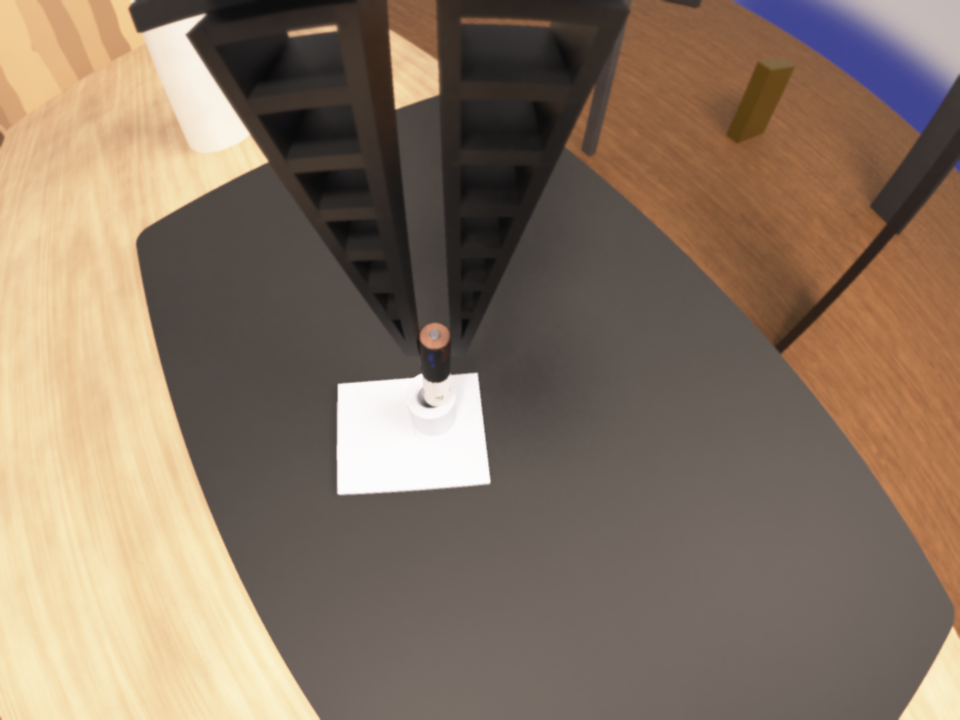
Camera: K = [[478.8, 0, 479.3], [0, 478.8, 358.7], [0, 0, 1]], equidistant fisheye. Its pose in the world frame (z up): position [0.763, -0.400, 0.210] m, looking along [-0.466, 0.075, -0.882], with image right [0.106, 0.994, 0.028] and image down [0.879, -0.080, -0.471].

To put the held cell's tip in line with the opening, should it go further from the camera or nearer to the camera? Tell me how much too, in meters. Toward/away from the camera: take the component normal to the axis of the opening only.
further, 0.0036 m
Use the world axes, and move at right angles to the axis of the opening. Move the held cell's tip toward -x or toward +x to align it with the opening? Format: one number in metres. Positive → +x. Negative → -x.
-0.0034
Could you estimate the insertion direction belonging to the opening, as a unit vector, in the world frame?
[0.00, 0.00, -1.00]
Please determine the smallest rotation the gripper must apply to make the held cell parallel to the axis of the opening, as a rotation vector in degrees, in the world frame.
[2, 1, 0]
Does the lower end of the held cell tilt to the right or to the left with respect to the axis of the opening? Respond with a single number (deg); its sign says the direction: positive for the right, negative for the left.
-2
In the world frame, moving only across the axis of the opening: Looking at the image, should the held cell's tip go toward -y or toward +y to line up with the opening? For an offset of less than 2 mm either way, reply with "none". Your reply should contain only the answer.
-y
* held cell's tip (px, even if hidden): (436, 394)
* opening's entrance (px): (430, 395)
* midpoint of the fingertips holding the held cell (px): (435, 346)
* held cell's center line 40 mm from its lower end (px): (434, 342)
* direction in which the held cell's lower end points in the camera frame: [-0.06, 0.48, 0.87]
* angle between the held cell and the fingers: 2°
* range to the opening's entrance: 19.8 cm
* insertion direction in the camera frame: [-0.03, 0.47, 0.88]
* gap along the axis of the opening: 0.0078 m
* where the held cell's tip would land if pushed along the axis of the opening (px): (437, 402)
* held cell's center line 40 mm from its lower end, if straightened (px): (430, 343)
